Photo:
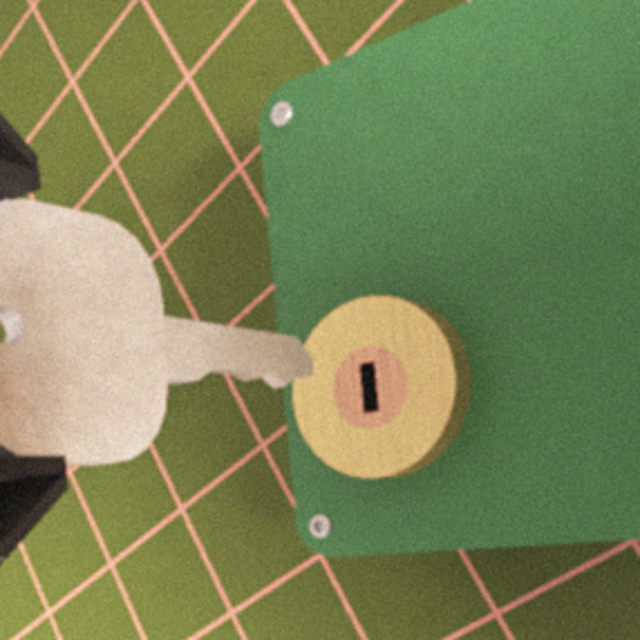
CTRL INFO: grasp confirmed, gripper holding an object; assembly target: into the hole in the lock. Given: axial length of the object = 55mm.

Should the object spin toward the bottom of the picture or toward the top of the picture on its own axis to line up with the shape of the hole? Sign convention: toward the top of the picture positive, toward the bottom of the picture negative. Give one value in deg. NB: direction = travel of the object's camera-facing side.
1
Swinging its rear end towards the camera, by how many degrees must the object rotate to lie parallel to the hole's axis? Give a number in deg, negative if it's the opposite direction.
6
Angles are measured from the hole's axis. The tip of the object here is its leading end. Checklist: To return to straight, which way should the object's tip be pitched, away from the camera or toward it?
The tip should be pitched 6° away from the camera.
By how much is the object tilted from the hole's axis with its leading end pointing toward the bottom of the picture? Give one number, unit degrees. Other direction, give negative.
1
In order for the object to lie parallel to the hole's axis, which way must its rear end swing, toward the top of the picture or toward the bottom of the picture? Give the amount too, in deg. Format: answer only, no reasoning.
1° down
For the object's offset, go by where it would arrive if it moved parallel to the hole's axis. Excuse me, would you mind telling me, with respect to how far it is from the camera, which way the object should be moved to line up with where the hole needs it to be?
Farther from the camera
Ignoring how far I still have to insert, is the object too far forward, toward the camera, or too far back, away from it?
It's too far forward.
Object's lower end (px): [306, 368]
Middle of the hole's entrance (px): [369, 387]
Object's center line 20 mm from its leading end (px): [199, 354]
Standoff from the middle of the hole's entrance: 34 mm
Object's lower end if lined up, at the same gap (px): [242, 378]
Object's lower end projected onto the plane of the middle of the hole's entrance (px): [430, 379]
